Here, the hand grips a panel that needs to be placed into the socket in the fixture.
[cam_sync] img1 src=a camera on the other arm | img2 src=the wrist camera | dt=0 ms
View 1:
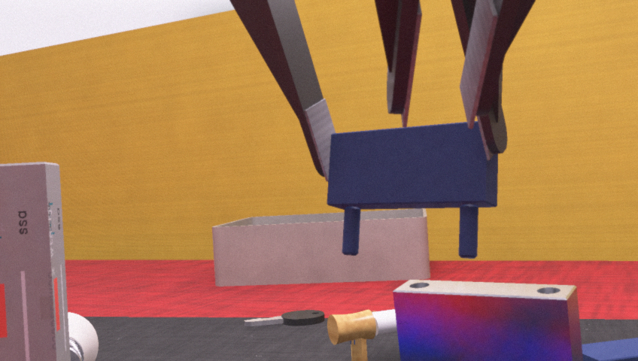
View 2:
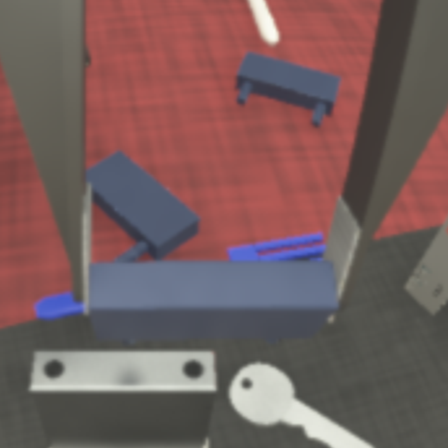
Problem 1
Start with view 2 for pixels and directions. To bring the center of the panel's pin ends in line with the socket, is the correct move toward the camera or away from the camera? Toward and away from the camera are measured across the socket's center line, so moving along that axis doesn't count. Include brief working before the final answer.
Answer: View 2: leading end at (200, 335), socket at (123, 369)
View 1: leading end at (405, 256), socket at (480, 287)
Let g be the gap along the axis, d the offset away from view 2's camera, and s the offset to the right in view 2
s ≈ 18.3 mm
In view 2 it looks 6.8 mm out along the axis: 0.53 g + 0.84 d - 0.1 s = 6.8
In view 1 it looks 9.5 mm out along the axis: 0.96 g - 0.26 d + 0.11 s = 9.5
Solving: g = 9.0 mm, d = 4.6 mm
So: Toward
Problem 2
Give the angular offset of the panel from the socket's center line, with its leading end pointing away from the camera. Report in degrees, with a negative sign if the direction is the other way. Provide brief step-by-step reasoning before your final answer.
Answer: If it were straight, the panel would be seen about 35° from end-on
It's seen about 17° from end-on
Its back end leans 35 - 17 = 18° toward the camera, so its leading end points away from the camera
So: 18
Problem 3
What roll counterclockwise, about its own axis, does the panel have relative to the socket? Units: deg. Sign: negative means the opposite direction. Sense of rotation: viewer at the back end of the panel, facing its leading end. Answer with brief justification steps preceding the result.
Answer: Across its leading end, its midline runs from (118, 337) to (280, 334)
Matched to the socket, that would run from (118, 336) to (280, 335)
So it's rolled about 1° counterclockwise
So: 1
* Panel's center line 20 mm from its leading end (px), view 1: (408, 183)
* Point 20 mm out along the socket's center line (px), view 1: (472, 212)
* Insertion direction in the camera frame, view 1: [0.12, 0.99, 0.10]
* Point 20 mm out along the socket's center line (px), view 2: (120, 320)
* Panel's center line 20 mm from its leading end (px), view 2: (207, 308)
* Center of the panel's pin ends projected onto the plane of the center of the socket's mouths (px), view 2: (197, 356)
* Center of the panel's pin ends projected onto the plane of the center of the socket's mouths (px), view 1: (409, 289)
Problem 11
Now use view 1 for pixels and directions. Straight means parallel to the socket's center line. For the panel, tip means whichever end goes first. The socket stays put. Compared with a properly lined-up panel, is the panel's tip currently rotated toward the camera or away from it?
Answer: The tip is rotated 17° toward the camera.
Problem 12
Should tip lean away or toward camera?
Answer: away
